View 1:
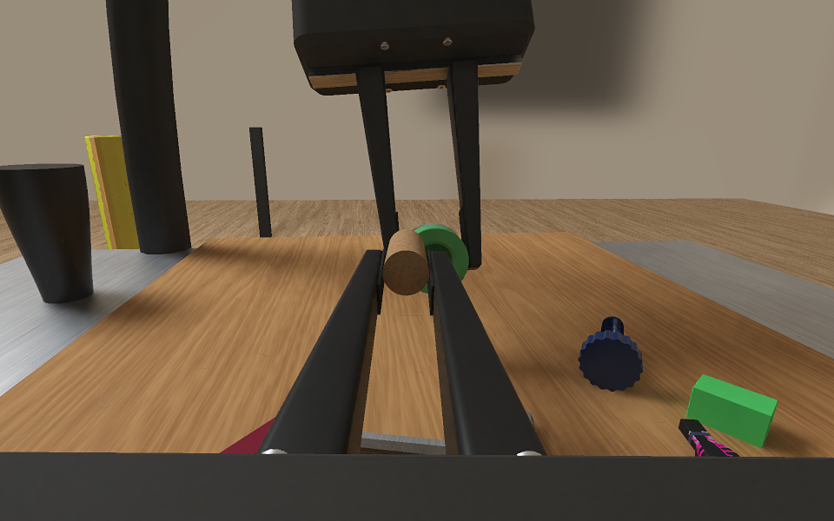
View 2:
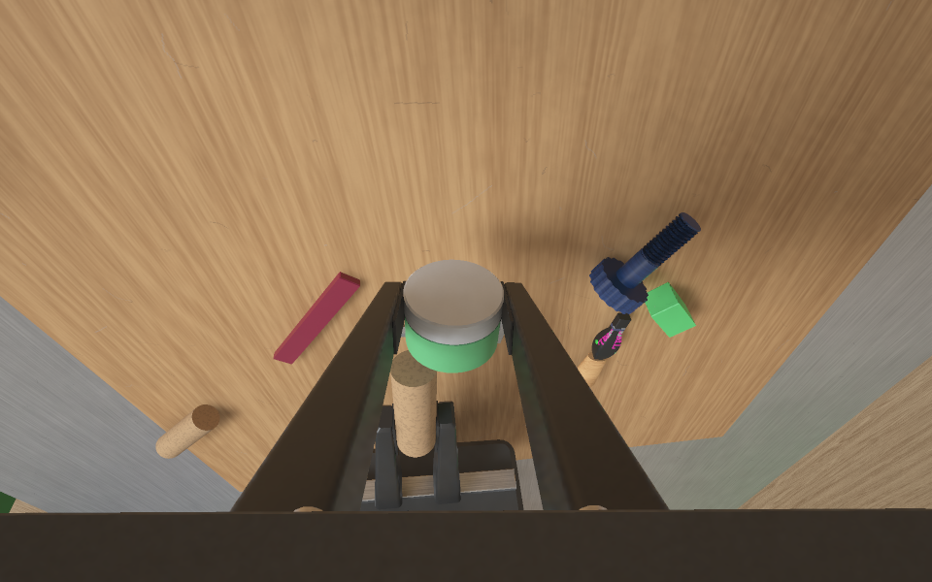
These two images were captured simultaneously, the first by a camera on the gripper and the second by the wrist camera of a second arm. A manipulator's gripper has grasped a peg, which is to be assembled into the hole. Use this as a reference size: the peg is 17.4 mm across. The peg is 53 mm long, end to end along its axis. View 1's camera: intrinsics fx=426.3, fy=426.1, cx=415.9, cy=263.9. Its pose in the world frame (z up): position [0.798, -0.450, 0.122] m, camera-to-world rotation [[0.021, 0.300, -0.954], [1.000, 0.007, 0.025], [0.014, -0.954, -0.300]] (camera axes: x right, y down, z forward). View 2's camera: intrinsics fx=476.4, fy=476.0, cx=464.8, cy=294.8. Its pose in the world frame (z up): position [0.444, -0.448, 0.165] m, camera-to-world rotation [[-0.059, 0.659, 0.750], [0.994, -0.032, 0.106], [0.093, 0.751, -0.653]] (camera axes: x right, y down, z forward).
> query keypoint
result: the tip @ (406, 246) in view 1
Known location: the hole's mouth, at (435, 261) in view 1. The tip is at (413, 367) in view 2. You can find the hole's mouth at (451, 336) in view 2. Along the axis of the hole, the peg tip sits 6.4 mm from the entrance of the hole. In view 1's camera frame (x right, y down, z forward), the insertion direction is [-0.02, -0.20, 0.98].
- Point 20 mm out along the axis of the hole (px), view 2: (450, 369)
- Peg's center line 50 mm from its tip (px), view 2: (416, 435)
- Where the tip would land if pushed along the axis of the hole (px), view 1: (406, 244)

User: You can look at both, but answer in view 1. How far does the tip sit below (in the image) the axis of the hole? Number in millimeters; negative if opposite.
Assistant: -8.9

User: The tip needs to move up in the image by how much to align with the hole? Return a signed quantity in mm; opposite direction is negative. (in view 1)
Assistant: -8.9

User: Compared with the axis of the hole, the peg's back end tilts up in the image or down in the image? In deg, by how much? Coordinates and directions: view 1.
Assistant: Down, 1 degree

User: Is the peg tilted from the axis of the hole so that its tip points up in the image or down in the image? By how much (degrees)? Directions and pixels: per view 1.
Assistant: Up, 1 degree
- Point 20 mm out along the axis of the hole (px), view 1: (437, 270)
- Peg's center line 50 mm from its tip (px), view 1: (406, 271)
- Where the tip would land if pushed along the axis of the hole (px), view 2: (413, 356)
